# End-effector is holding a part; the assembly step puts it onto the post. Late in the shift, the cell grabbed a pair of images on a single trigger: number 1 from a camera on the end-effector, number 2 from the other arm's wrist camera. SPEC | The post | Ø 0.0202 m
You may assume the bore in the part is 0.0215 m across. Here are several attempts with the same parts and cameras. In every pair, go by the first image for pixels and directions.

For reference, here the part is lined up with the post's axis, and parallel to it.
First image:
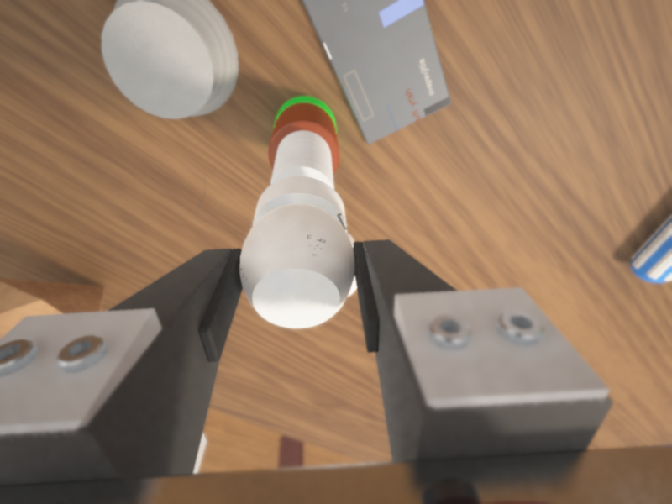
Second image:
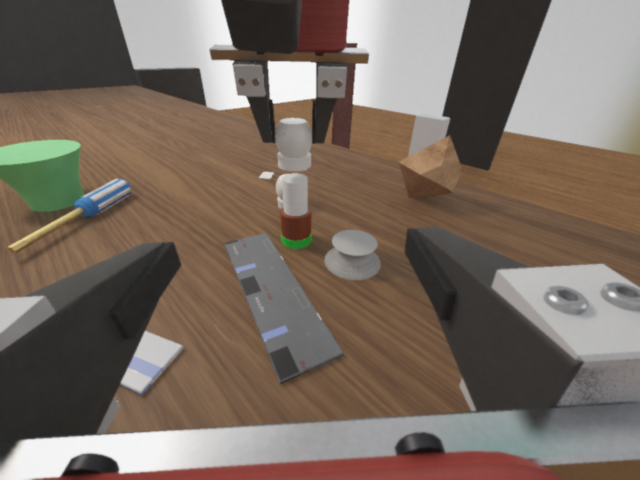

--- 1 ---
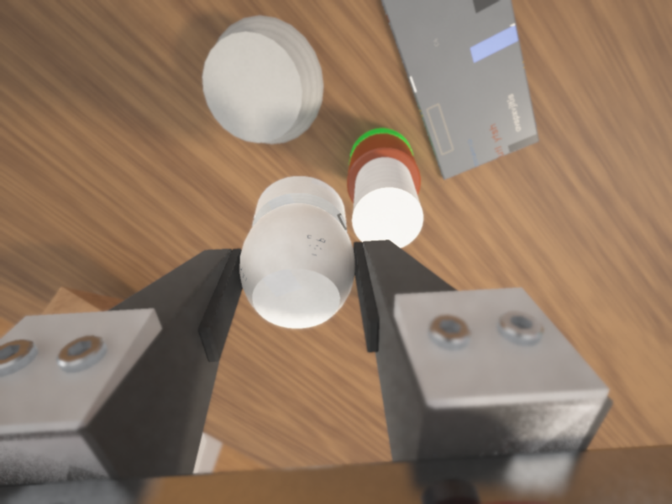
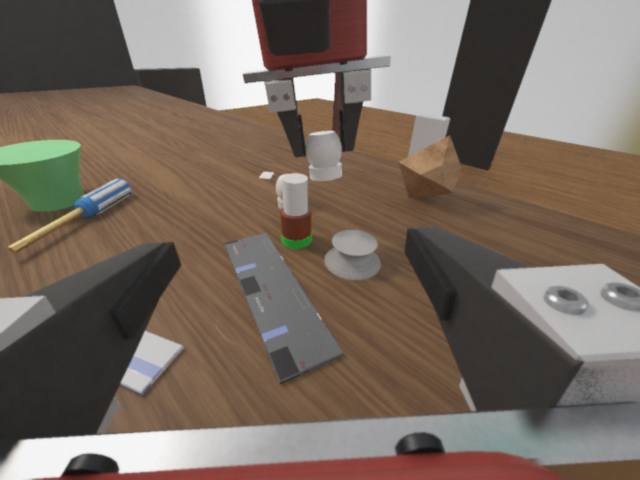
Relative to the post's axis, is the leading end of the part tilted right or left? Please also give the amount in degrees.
8 deg left
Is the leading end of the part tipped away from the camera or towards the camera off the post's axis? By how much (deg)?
7 deg towards
